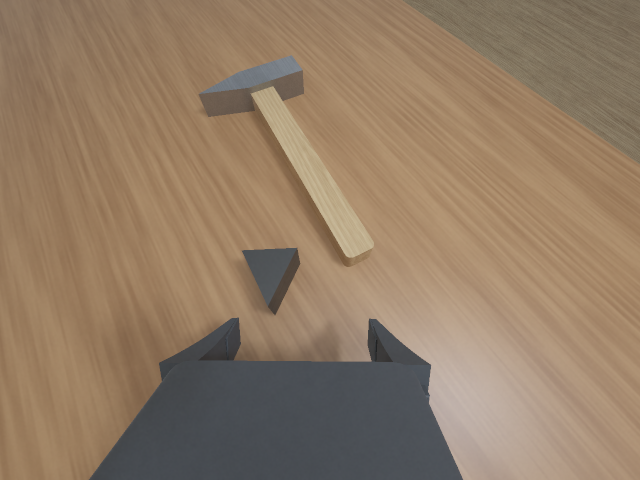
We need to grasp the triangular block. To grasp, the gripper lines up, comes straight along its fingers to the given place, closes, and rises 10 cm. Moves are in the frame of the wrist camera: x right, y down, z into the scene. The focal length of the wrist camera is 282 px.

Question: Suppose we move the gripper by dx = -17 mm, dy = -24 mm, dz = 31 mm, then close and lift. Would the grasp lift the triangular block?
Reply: Yes
